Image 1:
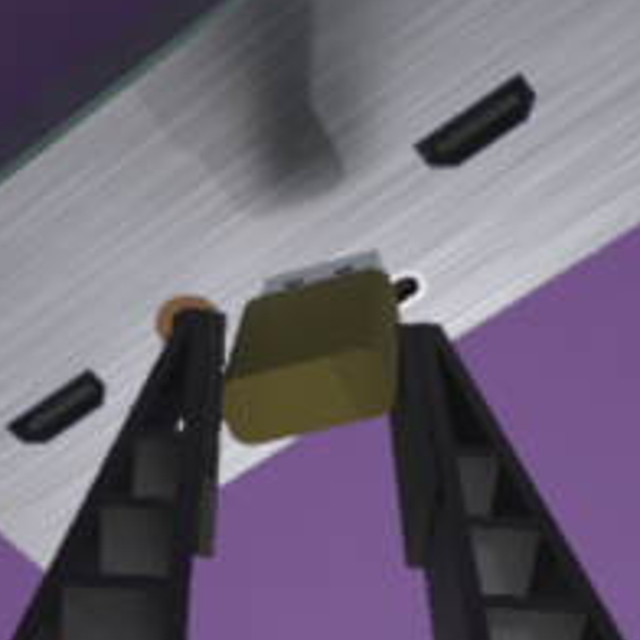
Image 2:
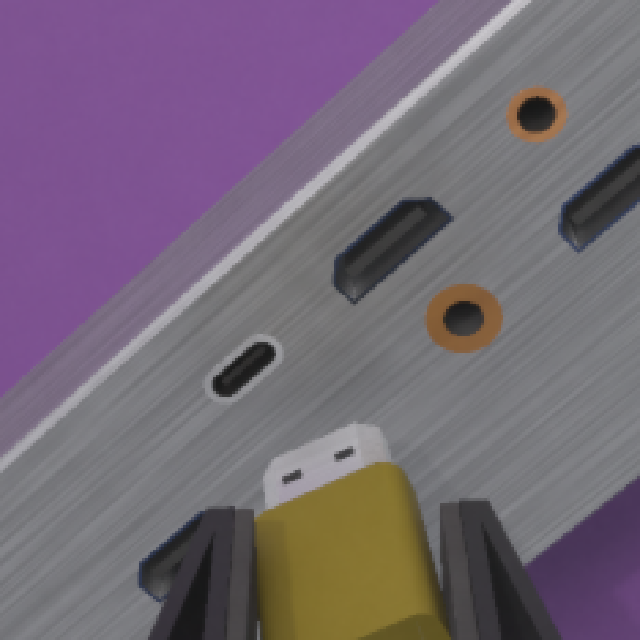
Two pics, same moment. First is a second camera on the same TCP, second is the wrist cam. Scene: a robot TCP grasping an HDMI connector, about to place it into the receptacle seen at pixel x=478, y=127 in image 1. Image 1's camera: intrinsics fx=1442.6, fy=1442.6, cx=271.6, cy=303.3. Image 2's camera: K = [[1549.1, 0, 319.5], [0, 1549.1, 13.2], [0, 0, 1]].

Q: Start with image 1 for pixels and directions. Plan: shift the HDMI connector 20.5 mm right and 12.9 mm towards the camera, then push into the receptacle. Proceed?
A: Not yet. Swing the HDMI connector's back end 4.7 degrees right and 8.0 degrees away from the camera, pivoting on its tip. Turn it 19.5 degrees counterclockwise, as seen from its back end. Then make that move, and push it straight in.
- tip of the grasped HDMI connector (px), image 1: x=327, y=279
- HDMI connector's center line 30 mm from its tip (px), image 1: x=305, y=398
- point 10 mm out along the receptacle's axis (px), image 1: x=489, y=164
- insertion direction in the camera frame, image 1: [0.00, -0.52, 0.85]
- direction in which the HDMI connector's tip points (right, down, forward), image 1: [0.11, -0.41, 0.90]
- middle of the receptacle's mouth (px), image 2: x=186, y=551
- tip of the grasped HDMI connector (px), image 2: x=321, y=453
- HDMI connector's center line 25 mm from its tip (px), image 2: x=354, y=629
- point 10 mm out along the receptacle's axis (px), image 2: x=179, y=609
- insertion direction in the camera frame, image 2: [0.00, -0.31, 0.95]
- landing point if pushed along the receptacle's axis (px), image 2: x=321, y=416
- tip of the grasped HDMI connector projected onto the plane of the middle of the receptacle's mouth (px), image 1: x=325, y=249

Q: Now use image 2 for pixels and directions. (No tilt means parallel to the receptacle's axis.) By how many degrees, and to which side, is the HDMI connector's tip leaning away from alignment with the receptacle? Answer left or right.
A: 7.2 degrees, left

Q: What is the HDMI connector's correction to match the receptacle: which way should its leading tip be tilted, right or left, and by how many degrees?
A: Right, 7.2 degrees

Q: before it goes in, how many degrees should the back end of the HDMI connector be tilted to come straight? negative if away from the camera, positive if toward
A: +5.8°

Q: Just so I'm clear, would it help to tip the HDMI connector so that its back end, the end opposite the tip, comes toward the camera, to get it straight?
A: Yes
